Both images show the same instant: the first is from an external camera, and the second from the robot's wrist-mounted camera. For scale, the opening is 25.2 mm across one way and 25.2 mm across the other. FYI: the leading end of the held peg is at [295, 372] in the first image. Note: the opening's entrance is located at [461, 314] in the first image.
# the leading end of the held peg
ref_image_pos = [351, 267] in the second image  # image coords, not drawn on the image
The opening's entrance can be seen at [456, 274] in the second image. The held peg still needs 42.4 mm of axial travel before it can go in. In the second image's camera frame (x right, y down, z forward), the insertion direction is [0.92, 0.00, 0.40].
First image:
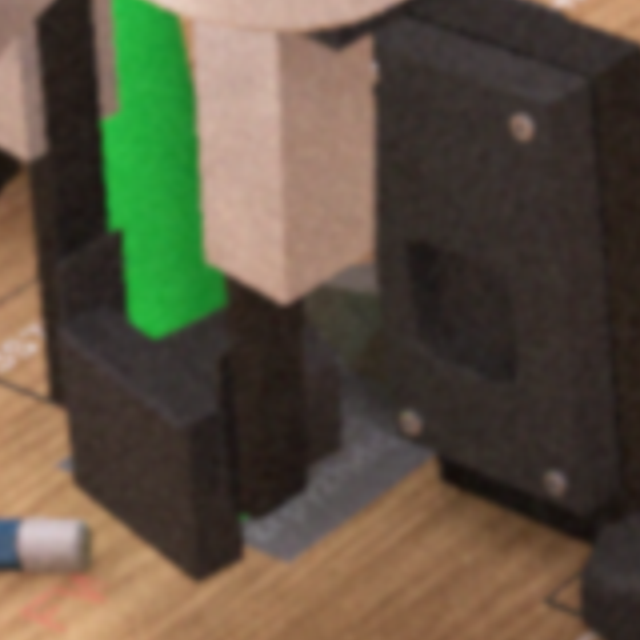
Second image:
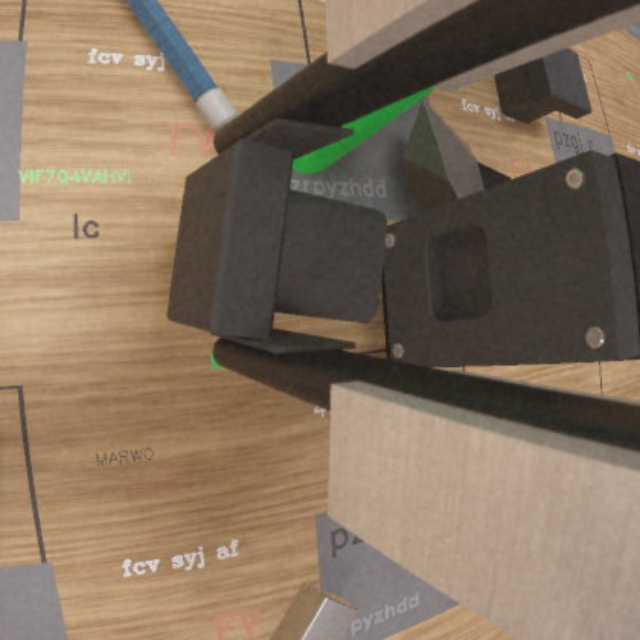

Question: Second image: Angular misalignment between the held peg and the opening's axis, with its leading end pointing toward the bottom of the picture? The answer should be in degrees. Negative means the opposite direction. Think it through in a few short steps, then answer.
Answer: Leading end at [351, 267]
30 mm back along its center line: [227, 245]
If it were straight, that would be at [226, 265]
The difference has a component of 20.0 px toward the top of the picture
At about 4.91 px/mm, that's 20.0 / 4.91 = 4.1 mm
Its tail end leans asin(4.1 / 30) = 8° that way, so its leading end points toward the bottom of the picture
Answer: 8
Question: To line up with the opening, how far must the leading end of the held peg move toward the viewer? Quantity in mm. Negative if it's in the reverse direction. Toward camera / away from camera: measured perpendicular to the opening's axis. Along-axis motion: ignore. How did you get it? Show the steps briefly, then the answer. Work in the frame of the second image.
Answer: The second image: leading end at [351, 267], opening at [456, 274]
The first image: leading end at [295, 372], opening at [461, 314]
Let g be the gap along the axis, d the offset away from the second image's camera, and s the offset downward in the second image
s ≈ -1.6 mm
In the second image it looks 23.7 mm out along the axis: 0.72 g + 0.7 d = 23.7
In the first image it looks -7.4 mm across the axis (down is positive): 0.64 d + 0.76 s = -7.4
Solving: g = 42.3 mm, d = -9.7 mm
Answer: -9.7
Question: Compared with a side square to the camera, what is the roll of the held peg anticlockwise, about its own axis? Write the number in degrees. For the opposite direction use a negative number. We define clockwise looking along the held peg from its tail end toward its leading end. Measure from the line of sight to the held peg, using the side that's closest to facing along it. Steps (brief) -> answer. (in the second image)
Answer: Across its leading end, its midline runs from [345, 321] to [357, 214]
Square to the camera, that would run from [341, 320] to [360, 214]
So it's rolled about 7° anticlockwise
Answer: 7
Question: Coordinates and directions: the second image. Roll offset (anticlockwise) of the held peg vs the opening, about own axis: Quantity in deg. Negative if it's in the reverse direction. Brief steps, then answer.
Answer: Across its leading end, its midline runs from [345, 321] to [357, 214]
Matched to the opening, that would run from [349, 321] to [353, 215]
So it's rolled about 8° clockwise
Answer: -8
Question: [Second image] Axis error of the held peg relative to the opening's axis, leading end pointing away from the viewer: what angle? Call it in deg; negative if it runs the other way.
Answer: -1
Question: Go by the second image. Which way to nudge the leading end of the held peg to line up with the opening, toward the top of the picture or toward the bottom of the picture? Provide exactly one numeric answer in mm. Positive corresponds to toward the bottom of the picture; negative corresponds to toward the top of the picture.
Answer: 1.6
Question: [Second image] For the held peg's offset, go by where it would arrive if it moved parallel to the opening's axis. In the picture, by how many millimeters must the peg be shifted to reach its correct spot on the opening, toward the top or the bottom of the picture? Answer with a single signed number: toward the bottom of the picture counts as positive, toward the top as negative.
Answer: +1.6 mm
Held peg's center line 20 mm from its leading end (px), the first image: [203, 418]
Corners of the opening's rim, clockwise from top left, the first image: [403, 235], [507, 275], [519, 394], [417, 352]
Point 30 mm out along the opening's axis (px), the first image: [350, 388]
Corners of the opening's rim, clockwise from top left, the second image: [424, 240], [482, 221], [492, 315], [431, 322]
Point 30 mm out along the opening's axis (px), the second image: [371, 274]
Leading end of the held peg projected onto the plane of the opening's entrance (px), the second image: [480, 269]
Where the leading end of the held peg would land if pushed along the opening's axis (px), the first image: [456, 268]
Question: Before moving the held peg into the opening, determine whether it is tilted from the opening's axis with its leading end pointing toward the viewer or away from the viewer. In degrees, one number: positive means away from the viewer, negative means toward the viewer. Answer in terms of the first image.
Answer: -6
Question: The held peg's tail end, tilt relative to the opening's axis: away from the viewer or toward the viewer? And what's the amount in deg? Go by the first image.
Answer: 6° away
